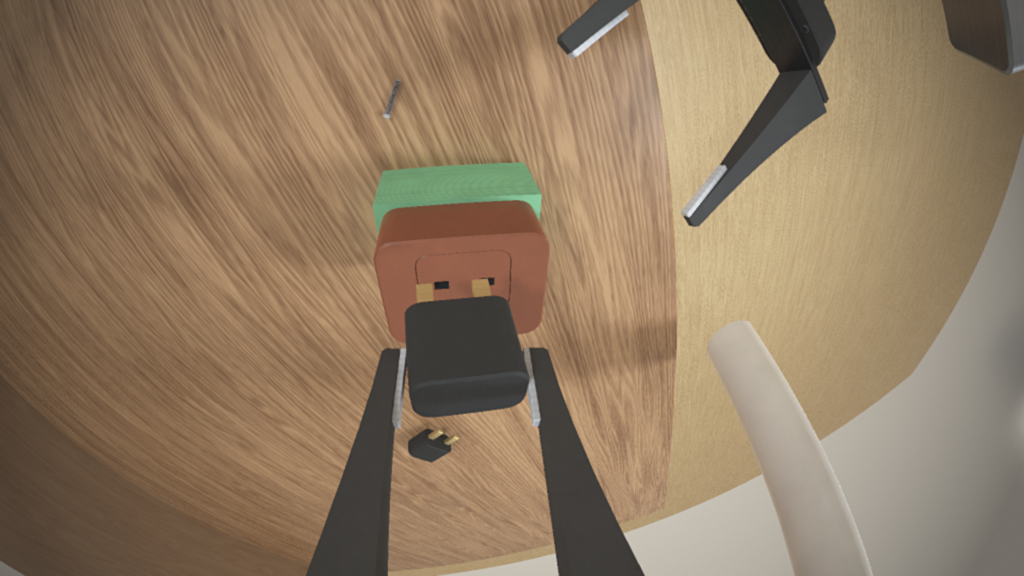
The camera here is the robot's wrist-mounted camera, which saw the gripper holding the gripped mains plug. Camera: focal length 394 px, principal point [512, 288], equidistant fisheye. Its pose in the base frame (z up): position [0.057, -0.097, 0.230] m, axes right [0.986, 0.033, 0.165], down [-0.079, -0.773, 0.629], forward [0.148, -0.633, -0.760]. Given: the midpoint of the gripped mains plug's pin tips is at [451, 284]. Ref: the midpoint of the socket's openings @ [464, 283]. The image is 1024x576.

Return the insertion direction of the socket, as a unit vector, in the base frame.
[0.00, 0.00, -1.00]
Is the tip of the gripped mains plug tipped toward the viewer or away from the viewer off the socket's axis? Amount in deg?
7° toward
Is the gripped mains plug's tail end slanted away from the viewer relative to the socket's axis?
Yes
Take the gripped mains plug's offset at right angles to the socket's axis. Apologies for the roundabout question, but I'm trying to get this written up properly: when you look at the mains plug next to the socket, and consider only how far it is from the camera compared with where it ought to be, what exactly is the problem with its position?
It's too close to the camera
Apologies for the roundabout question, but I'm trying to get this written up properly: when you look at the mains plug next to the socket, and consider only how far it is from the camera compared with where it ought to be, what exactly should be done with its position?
Move it farther from the camera
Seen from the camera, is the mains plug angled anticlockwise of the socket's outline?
No
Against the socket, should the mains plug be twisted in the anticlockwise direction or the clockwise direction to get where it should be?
anticlockwise
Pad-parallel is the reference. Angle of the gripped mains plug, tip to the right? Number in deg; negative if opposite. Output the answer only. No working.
-7
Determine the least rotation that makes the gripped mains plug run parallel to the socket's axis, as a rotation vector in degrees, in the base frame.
[-6, -3, 0]
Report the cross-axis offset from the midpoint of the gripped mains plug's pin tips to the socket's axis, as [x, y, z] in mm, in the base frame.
[6.0, -21.1, 0.0]
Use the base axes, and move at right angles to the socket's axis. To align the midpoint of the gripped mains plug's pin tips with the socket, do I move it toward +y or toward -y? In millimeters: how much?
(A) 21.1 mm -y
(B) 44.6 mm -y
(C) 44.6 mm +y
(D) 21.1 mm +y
A
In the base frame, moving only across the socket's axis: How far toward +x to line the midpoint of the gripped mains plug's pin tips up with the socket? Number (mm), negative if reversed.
6.0
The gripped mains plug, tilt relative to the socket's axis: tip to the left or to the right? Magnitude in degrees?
3° left
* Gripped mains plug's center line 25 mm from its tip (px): [459, 333]
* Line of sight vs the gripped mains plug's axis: 45°
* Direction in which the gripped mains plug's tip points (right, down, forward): [-0.21, -0.71, 0.68]
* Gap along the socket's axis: 26.3 mm
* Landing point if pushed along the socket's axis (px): [449, 247]
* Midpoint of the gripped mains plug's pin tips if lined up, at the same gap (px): [468, 321]
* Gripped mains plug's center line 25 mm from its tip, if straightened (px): [455, 329]
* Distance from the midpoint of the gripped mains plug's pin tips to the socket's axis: 21.9 mm
